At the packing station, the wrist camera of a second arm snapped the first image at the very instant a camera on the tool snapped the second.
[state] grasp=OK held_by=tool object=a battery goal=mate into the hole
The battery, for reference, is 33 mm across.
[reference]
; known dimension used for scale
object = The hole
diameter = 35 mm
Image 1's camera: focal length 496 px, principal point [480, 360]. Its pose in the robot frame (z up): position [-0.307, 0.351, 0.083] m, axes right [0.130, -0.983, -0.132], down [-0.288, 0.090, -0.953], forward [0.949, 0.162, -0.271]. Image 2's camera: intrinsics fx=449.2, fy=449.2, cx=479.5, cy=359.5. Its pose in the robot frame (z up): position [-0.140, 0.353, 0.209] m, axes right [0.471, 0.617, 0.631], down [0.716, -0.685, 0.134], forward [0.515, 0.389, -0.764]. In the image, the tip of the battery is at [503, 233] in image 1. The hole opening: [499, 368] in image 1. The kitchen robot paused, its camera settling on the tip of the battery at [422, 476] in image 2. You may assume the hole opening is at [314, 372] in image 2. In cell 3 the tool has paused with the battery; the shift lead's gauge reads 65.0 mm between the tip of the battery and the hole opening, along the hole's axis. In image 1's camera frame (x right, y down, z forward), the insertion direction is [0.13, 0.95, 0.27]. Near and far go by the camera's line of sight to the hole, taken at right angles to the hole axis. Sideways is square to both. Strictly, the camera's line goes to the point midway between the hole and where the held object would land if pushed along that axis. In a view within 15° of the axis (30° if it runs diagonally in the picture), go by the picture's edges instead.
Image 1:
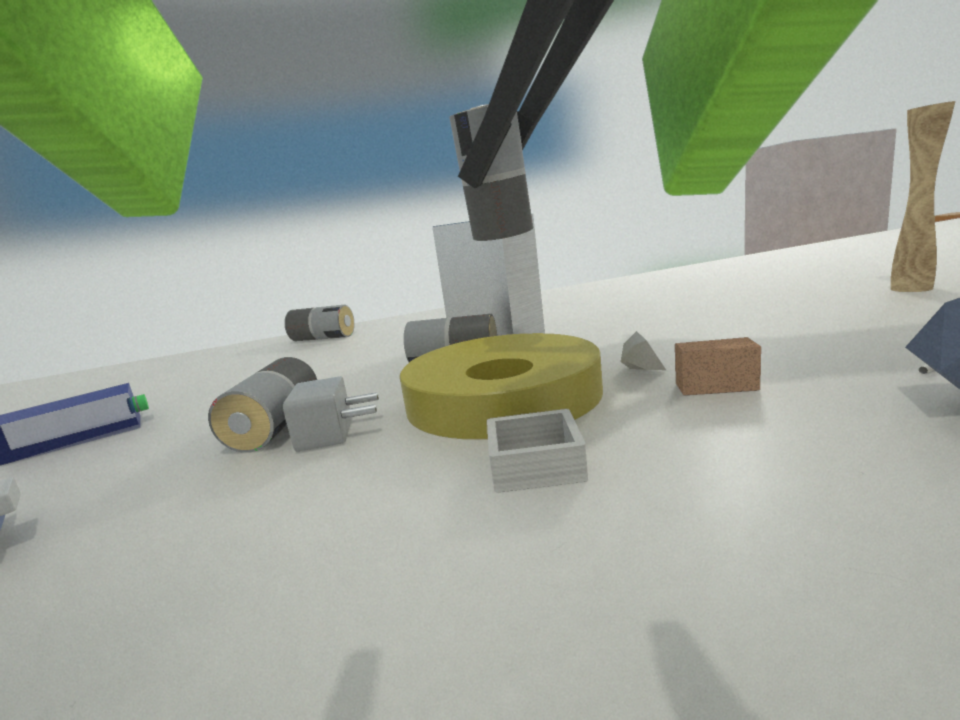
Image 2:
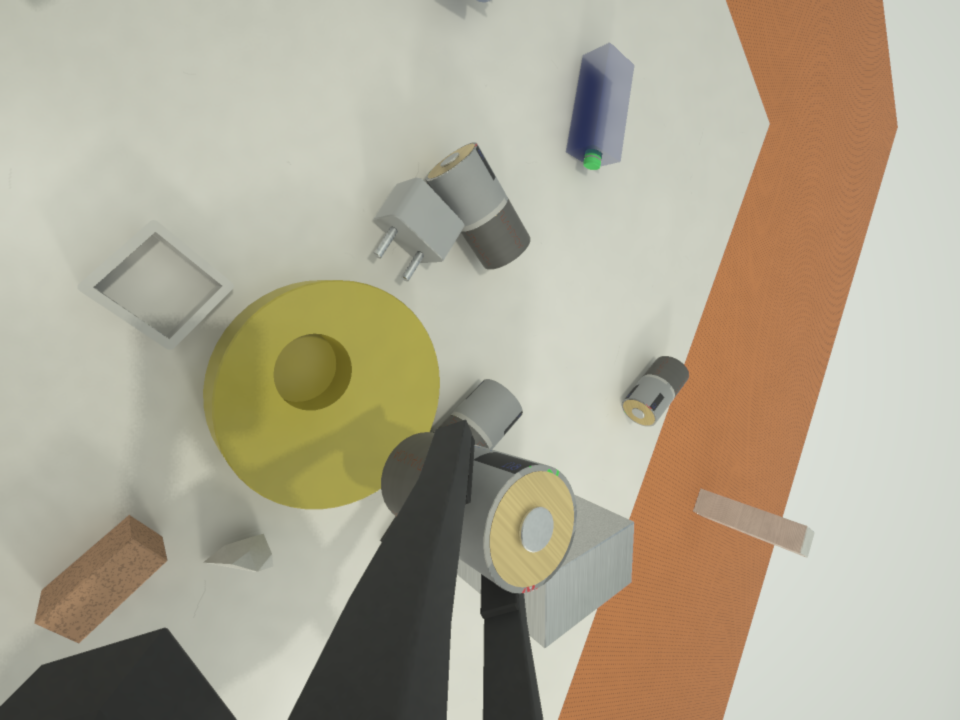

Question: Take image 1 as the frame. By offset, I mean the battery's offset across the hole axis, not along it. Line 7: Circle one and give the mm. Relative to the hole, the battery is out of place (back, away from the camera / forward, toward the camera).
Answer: Back, away from the camera, 32.8 mm

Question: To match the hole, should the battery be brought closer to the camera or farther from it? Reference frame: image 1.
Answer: Closer

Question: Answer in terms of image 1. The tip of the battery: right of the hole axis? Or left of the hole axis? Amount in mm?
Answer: Right, 10.6 mm

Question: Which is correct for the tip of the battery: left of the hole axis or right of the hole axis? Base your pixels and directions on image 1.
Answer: Right

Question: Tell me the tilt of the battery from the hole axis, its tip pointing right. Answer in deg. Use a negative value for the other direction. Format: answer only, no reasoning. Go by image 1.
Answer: +3.1

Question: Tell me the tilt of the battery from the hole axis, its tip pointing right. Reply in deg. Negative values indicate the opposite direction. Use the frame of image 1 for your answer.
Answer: +3.1

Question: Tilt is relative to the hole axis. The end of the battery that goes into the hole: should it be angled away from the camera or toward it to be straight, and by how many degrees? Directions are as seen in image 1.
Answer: Toward the camera, 7.2°

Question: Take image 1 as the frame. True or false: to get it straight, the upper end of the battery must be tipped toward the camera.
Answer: False

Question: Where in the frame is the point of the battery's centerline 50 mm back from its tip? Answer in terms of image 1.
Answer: [486, 133]

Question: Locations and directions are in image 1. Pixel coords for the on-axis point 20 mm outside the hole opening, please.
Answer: [494, 330]

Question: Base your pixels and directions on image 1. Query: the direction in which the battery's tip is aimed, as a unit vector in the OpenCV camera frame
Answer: [0.19, 0.90, 0.39]

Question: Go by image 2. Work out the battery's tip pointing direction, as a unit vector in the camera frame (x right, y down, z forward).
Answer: [-0.59, -0.01, 0.81]

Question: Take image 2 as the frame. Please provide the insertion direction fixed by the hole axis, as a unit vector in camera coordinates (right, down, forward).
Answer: [-0.63, -0.13, 0.76]

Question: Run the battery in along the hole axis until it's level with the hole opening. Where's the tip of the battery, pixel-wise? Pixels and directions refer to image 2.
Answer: [350, 431]

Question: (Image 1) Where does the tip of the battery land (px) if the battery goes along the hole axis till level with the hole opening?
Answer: [516, 349]
